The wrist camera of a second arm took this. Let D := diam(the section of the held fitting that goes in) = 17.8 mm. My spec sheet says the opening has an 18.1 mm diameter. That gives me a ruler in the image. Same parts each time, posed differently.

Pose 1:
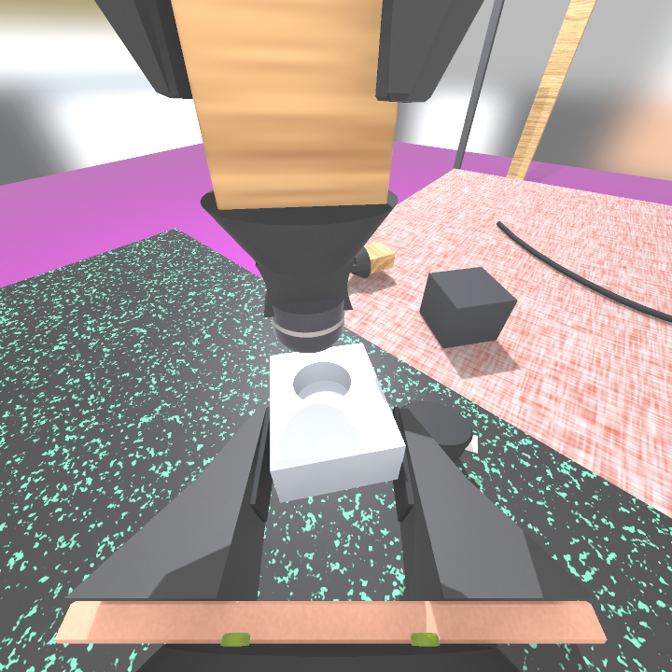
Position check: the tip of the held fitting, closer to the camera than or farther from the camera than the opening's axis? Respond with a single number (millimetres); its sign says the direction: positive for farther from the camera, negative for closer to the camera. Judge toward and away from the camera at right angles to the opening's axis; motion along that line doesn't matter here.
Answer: -3

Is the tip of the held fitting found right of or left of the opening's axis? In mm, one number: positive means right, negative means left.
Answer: -2

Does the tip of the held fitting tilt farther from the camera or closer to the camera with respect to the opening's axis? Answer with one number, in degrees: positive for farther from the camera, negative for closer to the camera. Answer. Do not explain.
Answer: 1.8
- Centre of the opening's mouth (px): (322, 381)
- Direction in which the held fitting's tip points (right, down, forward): [-0.01, 0.78, 0.62]

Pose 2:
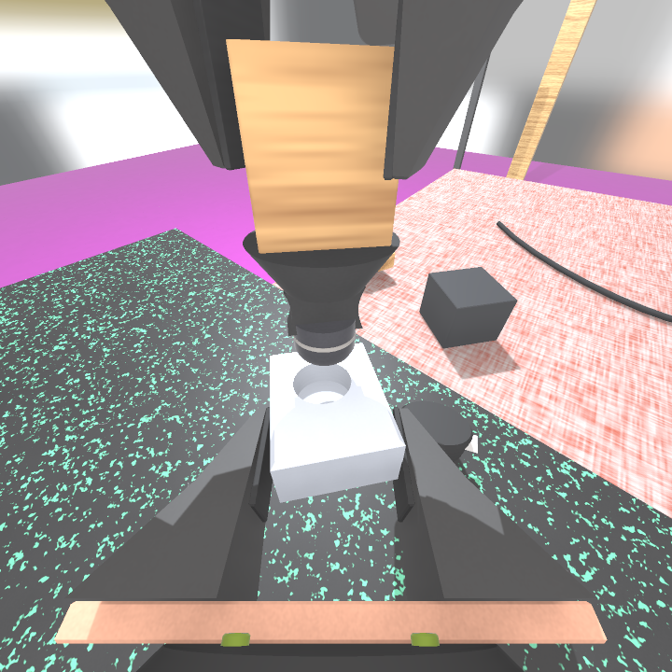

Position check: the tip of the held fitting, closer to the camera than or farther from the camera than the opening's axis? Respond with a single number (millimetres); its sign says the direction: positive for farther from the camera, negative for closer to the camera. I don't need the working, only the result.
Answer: 3

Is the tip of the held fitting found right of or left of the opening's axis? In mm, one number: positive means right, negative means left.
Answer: 2

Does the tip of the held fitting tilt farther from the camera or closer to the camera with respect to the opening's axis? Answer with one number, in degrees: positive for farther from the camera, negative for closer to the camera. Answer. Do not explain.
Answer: -0.7
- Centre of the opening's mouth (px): (322, 381)
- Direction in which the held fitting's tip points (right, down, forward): [0.00, 0.81, 0.59]

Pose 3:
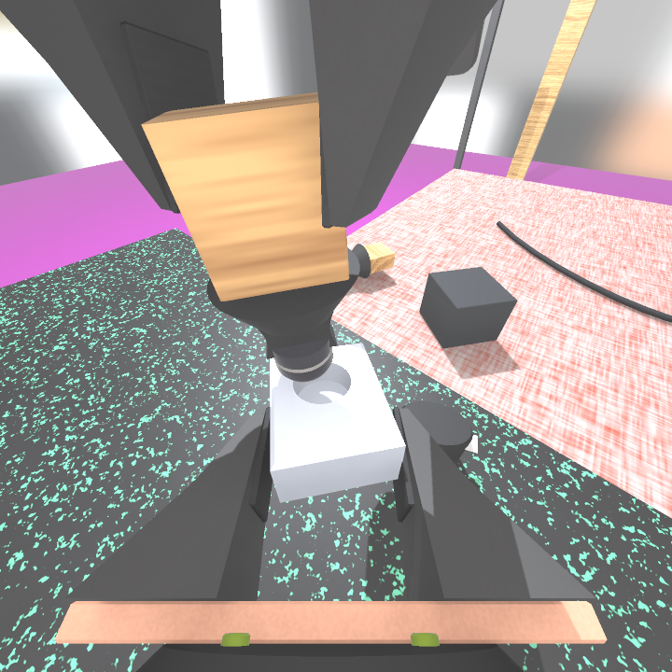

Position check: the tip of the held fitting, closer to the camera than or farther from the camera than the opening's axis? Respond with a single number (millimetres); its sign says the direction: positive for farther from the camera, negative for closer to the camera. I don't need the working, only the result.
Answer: 5

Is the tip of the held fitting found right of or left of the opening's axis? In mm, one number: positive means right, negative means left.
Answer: -4

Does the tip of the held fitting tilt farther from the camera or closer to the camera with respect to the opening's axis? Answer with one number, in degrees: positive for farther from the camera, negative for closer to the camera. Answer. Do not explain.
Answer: 6.7
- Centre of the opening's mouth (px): (322, 381)
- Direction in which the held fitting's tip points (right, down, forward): [0.08, 0.72, 0.69]

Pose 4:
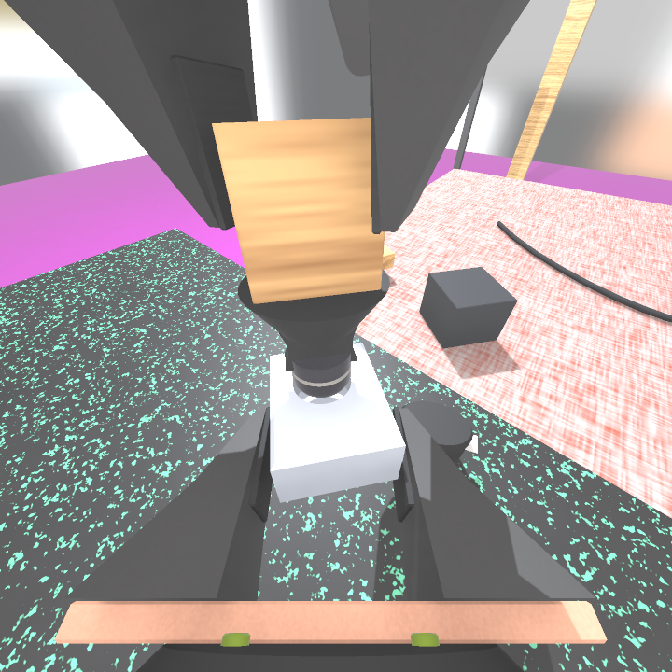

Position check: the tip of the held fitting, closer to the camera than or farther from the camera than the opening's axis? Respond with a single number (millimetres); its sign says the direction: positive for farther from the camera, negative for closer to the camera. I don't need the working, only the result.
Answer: 0

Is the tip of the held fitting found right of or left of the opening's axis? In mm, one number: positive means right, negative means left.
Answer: 0

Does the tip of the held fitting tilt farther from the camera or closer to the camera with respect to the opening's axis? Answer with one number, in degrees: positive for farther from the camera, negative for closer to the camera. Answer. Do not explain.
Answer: -0.1
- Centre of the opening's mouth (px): (322, 381)
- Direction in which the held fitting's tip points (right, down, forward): [0.03, 0.80, 0.60]

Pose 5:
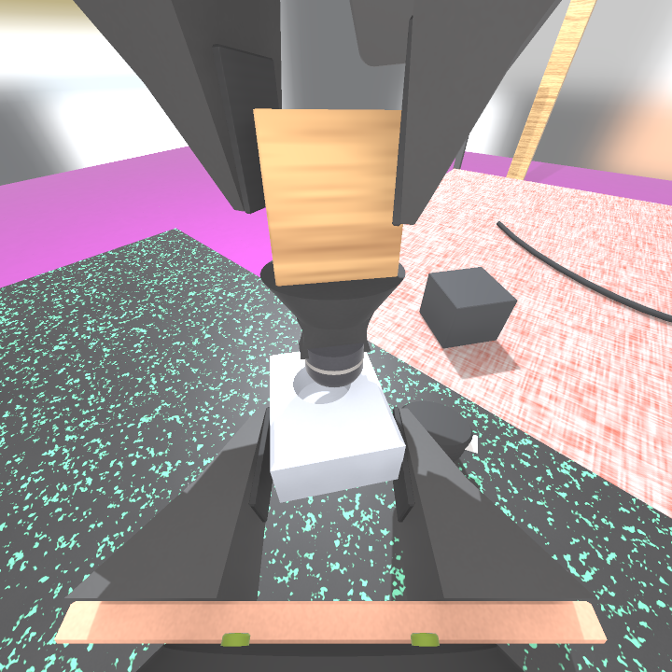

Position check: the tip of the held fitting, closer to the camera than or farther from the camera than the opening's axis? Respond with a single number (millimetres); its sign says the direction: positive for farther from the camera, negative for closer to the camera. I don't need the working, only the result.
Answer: 2

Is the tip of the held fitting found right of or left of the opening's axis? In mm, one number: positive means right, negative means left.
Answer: 4

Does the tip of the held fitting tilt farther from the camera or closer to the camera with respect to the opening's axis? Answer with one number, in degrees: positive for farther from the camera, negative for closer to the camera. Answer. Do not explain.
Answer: -3.7
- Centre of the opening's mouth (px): (322, 381)
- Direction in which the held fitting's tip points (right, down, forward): [0.01, 0.84, 0.55]

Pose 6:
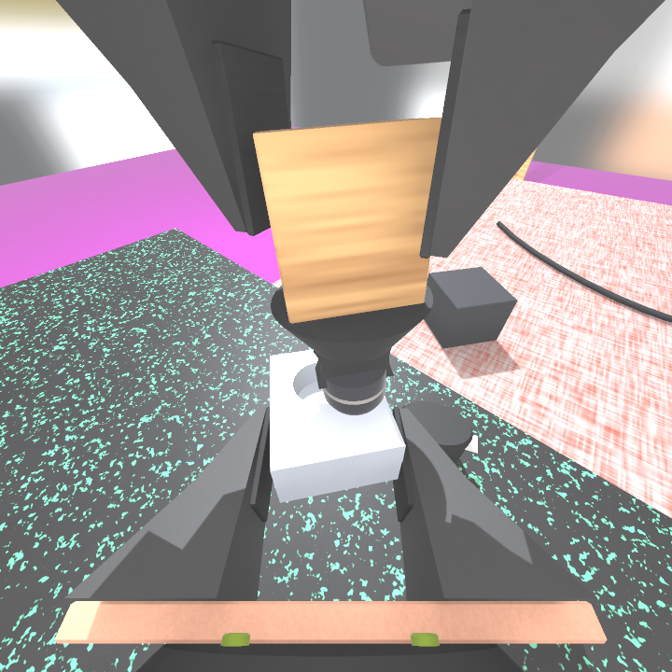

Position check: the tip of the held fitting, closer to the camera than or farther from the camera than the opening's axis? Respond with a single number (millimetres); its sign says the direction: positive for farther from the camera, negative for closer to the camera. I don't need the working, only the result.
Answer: -6

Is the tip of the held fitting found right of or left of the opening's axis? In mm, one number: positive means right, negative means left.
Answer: 10

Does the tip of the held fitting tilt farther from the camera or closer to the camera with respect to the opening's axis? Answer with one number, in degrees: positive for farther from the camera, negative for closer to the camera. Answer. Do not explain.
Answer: -0.2
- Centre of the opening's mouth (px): (322, 381)
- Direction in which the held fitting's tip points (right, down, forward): [0.07, 0.80, 0.60]

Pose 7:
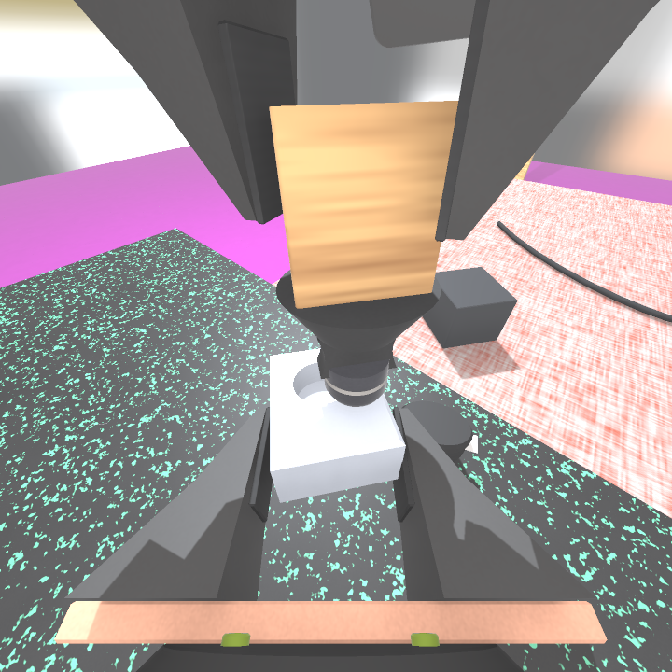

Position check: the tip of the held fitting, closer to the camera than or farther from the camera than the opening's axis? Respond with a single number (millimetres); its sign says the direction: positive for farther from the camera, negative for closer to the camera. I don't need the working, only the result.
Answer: -5

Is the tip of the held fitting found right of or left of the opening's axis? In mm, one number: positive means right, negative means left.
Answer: 10

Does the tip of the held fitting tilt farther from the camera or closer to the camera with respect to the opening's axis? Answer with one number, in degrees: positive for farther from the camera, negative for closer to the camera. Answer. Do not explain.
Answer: 0.0
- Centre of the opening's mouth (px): (322, 381)
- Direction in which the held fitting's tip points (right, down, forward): [0.03, 0.80, 0.60]

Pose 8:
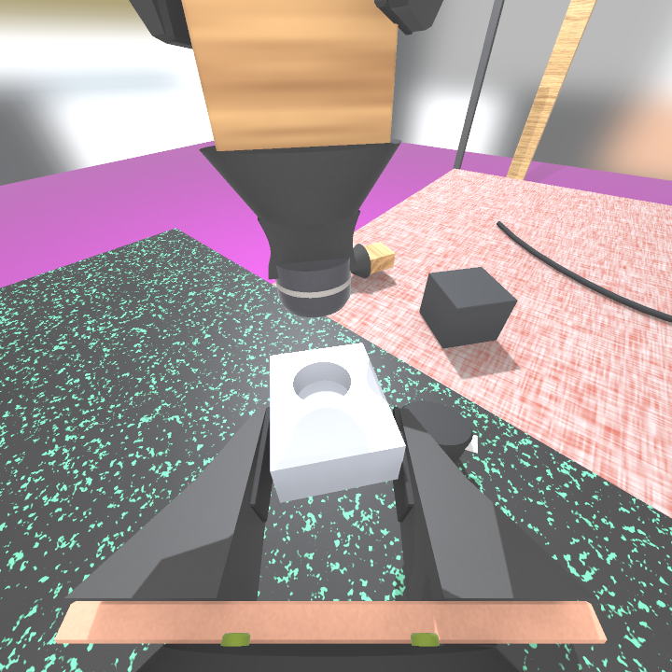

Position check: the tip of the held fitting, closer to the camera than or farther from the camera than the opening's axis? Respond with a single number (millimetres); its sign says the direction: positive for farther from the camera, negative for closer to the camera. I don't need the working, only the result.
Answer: 0

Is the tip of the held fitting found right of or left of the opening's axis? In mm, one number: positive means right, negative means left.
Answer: 0

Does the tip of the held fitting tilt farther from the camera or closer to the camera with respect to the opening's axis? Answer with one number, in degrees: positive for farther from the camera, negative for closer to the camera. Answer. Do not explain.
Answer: 0.0
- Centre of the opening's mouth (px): (322, 381)
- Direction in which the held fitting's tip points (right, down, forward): [0.03, 0.80, 0.60]
